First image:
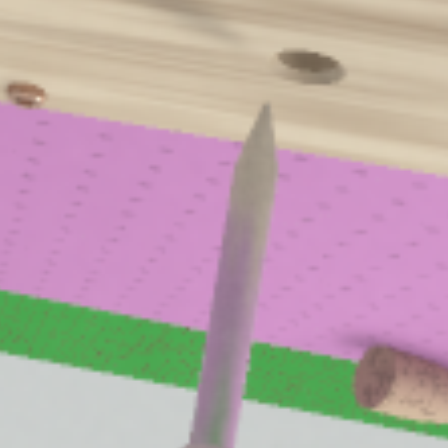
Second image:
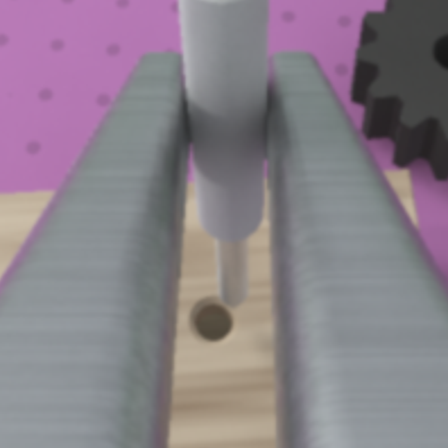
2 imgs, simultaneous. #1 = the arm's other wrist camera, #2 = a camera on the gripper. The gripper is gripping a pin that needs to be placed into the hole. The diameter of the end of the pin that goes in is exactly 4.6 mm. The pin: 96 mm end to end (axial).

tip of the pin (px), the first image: (267, 103)
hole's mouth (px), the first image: (305, 68)
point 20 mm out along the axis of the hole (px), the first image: (274, 262)
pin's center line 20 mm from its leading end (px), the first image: (235, 297)
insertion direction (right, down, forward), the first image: [0.16, -0.98, 0.07]
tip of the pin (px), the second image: (233, 306)
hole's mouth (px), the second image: (213, 320)
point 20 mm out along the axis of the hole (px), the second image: (210, 274)
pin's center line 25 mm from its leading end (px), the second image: (231, 245)
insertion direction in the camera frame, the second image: [0.01, 0.60, 0.80]
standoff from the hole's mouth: 4.0 mm
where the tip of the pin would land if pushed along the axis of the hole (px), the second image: (233, 315)
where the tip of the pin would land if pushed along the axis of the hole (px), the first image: (273, 65)
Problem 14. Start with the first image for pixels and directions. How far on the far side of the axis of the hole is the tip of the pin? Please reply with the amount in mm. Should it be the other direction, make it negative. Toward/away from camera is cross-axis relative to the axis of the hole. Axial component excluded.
0.5
